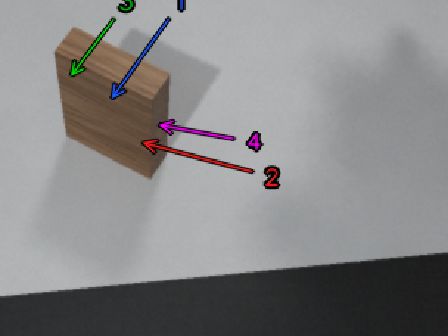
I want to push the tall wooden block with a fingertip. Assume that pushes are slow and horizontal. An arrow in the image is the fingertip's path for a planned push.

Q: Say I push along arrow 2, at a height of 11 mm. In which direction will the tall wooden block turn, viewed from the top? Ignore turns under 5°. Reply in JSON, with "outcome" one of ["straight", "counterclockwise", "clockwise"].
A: {"outcome": "straight"}
